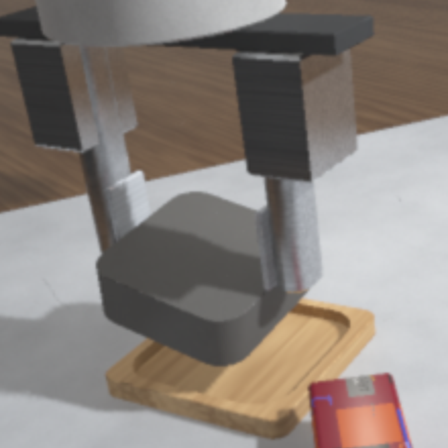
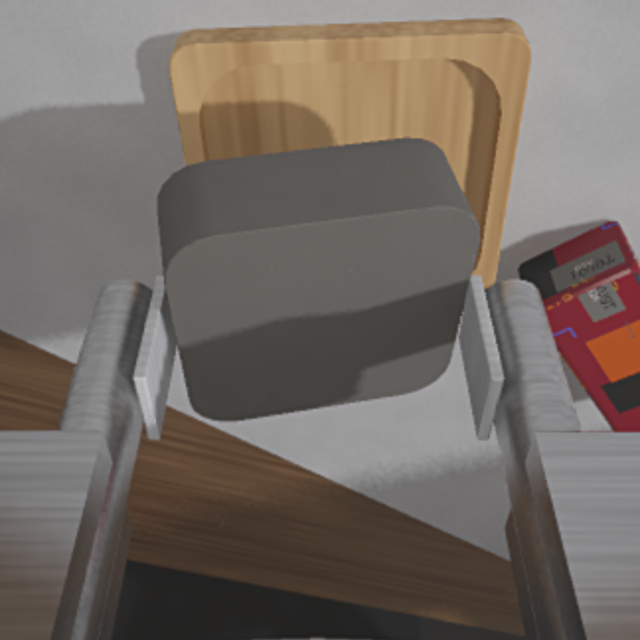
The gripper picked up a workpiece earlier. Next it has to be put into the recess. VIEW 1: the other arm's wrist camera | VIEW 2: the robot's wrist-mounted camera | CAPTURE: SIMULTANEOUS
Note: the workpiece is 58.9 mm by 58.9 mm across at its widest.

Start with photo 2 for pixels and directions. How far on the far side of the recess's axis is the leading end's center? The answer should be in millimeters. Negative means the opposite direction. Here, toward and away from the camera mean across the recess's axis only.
2.8
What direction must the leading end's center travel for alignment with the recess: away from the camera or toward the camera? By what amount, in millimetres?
toward, 2.8 mm
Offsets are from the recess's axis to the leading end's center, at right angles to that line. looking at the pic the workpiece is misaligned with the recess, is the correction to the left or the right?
to the right
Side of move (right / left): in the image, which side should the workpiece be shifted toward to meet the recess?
Right
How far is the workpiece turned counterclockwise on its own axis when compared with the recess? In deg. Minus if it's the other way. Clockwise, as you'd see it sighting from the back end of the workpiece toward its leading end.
-2
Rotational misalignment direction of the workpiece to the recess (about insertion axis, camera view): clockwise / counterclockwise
clockwise
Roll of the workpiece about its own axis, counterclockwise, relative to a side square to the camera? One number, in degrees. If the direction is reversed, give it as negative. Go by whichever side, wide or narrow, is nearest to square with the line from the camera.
-10
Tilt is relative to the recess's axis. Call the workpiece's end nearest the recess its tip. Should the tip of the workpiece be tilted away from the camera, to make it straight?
Yes
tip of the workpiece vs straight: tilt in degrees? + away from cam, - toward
-7°
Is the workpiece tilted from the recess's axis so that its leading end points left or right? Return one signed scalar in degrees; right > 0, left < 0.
-11
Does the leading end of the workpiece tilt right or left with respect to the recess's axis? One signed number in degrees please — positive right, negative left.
-11
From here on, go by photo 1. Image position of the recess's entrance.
(243, 342)
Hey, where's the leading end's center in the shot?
(209, 295)
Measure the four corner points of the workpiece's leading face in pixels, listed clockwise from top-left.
(90, 313), (191, 228), (321, 277), (231, 375)
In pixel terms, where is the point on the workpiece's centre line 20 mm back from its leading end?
(206, 250)
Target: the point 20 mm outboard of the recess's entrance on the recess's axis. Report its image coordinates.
(236, 294)
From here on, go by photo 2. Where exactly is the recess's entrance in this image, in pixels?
(349, 194)
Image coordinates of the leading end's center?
(305, 257)
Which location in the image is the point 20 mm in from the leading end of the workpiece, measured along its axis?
(324, 327)
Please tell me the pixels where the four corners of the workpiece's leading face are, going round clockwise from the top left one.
(148, 166), (455, 130), (420, 323), (186, 358)
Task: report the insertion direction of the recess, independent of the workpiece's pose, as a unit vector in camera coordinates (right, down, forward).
[0.01, -0.69, 0.72]
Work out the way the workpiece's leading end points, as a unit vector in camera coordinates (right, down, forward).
[-0.19, -0.76, 0.62]
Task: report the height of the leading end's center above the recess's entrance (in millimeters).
19.5 mm
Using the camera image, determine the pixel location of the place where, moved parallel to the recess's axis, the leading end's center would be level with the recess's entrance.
(306, 205)
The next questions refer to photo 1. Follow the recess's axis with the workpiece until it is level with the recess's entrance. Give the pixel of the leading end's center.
(216, 341)
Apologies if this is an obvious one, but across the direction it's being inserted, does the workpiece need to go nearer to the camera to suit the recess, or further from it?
nearer
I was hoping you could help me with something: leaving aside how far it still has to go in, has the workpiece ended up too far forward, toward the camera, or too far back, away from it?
back
